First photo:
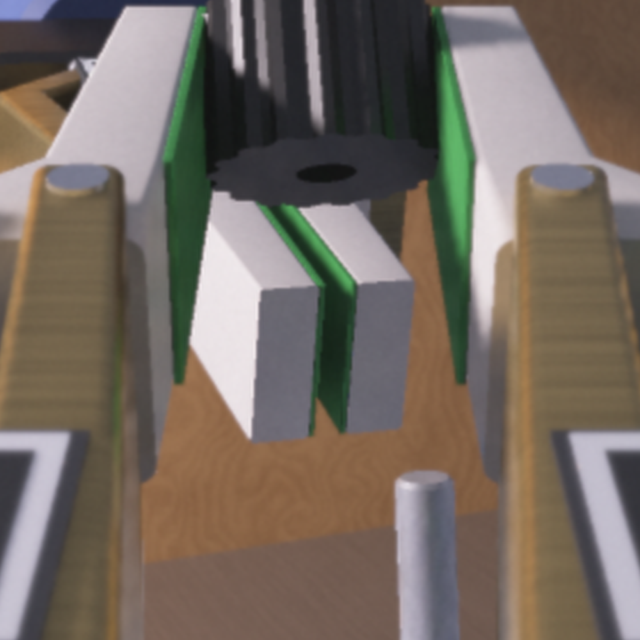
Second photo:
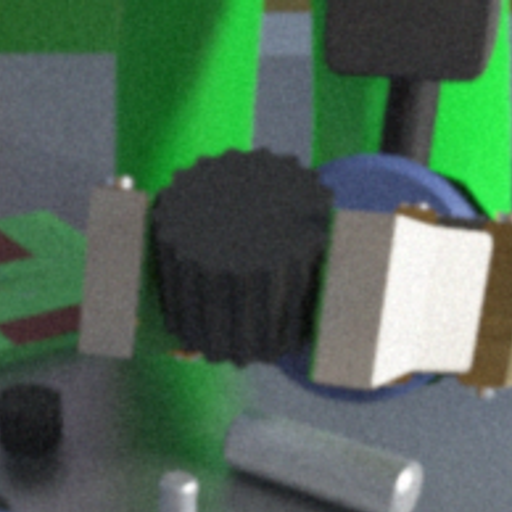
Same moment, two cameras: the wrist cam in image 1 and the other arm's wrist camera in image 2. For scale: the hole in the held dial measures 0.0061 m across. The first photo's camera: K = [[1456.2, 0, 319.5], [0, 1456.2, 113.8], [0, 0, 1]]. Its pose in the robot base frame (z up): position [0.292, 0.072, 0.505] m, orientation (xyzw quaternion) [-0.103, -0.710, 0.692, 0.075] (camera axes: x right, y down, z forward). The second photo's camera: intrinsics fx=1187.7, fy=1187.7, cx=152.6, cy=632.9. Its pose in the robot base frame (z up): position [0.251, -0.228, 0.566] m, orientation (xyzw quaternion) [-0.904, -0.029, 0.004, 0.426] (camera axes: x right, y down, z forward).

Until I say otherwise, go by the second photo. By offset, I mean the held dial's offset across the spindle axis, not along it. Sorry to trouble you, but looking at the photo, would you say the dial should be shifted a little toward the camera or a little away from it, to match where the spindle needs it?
away
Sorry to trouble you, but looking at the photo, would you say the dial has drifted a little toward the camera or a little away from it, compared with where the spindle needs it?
toward
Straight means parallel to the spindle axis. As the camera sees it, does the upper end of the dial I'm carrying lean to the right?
No
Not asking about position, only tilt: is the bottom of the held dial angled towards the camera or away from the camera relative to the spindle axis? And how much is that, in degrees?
Away, 22°
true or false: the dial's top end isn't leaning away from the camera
true
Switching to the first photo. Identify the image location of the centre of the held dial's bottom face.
(326, 173)
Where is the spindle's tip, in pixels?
(424, 477)
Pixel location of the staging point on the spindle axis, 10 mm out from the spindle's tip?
(421, 377)
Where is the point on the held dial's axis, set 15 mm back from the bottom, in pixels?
(316, 34)
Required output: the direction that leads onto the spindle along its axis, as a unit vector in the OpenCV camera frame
[0.04, 1.00, 0.03]
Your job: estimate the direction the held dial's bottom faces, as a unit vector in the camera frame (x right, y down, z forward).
[0.07, 0.94, -0.34]
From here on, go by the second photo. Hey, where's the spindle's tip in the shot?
(178, 479)
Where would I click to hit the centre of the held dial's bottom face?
(243, 304)
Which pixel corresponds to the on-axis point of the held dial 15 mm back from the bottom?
(244, 220)
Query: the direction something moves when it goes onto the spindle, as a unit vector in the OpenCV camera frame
[-0.02, 0.77, 0.64]
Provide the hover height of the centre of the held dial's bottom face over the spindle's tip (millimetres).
31 mm
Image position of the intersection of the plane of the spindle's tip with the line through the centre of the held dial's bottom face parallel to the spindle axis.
(231, 489)
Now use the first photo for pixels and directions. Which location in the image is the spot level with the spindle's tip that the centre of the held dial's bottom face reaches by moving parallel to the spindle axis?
(337, 480)
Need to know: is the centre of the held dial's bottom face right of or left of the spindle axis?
Left
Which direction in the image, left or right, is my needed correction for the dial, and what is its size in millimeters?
Right, 9 mm
